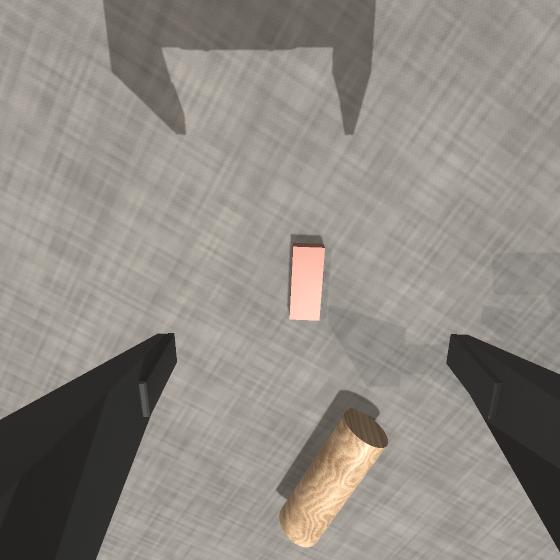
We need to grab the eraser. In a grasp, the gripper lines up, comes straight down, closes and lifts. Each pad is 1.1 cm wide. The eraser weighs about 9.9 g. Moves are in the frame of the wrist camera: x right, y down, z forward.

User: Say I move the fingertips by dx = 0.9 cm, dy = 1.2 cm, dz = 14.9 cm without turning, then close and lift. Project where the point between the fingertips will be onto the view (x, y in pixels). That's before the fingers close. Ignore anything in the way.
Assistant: (308, 328)

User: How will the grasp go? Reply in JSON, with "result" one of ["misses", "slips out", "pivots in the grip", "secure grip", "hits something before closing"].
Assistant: {"result": "misses"}

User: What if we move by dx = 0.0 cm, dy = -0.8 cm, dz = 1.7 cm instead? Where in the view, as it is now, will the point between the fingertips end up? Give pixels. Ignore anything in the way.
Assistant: (308, 318)

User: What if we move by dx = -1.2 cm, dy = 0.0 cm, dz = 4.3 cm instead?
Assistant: (278, 331)

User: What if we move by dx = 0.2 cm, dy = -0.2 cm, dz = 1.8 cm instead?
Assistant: (312, 334)

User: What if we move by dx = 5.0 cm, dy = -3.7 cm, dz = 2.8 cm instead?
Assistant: (426, 247)

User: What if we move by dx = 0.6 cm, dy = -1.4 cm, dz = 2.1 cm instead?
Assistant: (321, 304)

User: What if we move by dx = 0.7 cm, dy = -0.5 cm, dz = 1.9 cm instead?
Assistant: (325, 327)

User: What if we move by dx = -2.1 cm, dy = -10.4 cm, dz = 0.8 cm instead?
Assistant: (250, 57)
